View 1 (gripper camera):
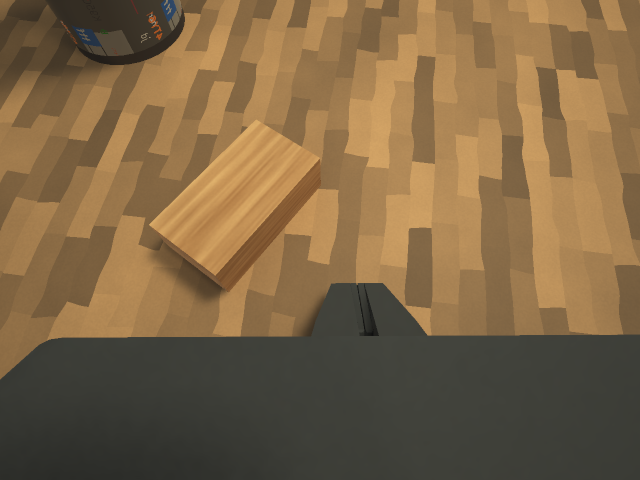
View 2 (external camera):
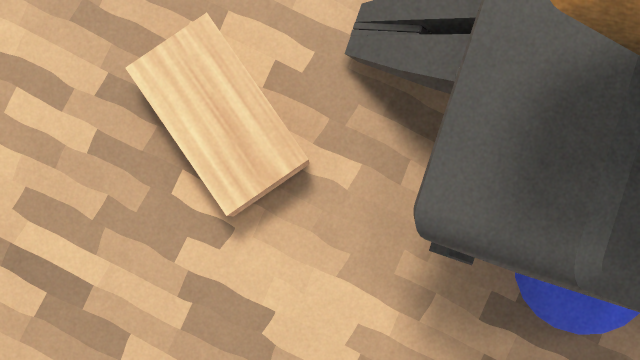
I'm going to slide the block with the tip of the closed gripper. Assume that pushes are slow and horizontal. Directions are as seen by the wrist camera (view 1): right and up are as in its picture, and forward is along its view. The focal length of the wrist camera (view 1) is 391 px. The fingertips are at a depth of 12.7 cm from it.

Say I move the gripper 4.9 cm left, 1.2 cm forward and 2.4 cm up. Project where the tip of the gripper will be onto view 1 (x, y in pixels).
(216, 219)

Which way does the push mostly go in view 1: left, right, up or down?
left

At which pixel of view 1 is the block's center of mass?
(242, 203)

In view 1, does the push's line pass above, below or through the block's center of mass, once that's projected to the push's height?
Below it

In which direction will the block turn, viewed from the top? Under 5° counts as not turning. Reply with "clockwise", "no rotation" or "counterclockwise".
clockwise

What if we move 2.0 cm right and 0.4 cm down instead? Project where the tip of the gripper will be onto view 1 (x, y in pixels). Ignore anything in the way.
(417, 303)

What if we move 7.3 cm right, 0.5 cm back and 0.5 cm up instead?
(590, 277)

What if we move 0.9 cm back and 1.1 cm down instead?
(359, 331)

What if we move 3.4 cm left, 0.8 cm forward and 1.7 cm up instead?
(255, 239)
